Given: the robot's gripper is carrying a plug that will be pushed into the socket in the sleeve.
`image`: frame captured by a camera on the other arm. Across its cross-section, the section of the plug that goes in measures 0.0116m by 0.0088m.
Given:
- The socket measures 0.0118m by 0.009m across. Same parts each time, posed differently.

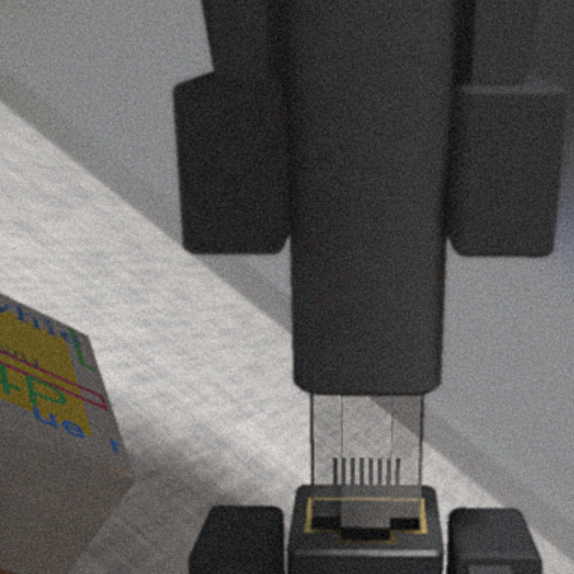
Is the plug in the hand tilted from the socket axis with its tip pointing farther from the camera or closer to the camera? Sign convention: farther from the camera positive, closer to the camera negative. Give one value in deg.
0
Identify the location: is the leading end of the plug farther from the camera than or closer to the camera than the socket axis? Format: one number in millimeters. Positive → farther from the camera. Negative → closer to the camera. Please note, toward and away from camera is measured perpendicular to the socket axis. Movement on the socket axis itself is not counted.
0.0
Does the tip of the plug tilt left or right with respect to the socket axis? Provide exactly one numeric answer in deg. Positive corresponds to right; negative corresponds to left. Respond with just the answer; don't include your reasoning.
0
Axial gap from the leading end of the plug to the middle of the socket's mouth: 1.4 mm

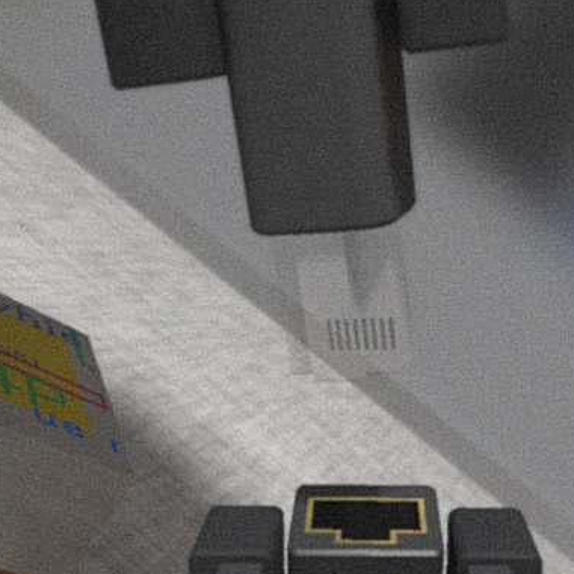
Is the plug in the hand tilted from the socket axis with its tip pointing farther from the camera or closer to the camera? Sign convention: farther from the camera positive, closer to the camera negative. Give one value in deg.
-2
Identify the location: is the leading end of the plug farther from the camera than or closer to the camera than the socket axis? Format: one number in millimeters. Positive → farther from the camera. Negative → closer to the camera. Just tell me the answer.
2.1
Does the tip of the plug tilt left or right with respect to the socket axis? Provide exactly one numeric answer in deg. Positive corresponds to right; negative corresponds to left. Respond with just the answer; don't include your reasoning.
7
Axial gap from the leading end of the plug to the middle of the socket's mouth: 16.8 mm

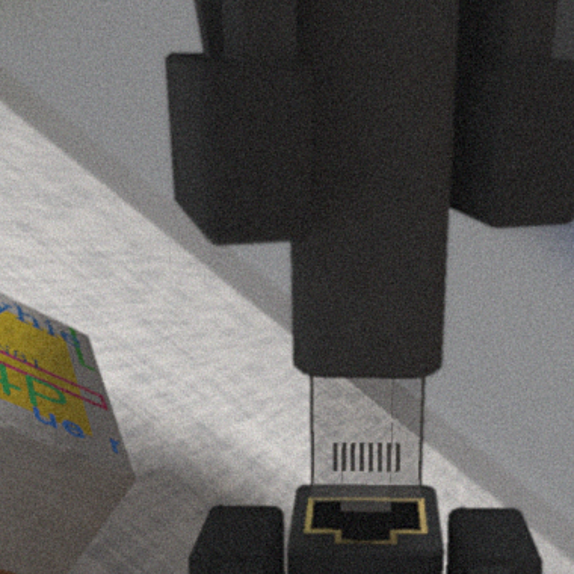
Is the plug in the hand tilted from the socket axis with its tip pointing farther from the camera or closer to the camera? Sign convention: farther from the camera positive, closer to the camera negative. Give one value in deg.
0
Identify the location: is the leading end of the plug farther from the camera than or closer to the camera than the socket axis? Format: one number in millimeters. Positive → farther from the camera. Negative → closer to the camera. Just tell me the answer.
0.0
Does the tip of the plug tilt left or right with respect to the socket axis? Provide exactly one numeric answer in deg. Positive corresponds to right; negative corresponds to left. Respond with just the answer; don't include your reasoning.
0
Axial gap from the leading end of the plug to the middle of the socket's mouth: 3.2 mm

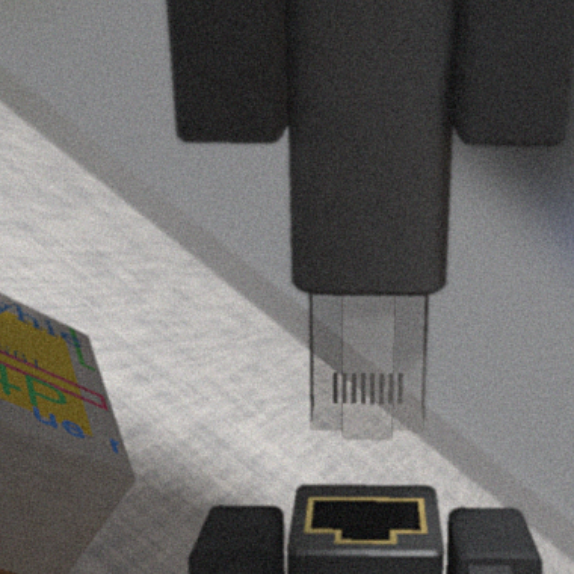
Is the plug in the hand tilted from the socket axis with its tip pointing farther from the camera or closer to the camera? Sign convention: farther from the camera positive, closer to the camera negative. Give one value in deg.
0
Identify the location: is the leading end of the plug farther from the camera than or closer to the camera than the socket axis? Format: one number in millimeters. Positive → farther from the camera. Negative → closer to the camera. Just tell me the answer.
-0.1
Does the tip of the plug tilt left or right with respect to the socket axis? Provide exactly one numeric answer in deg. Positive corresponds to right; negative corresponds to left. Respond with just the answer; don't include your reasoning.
0
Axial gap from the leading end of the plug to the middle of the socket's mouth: 11.4 mm
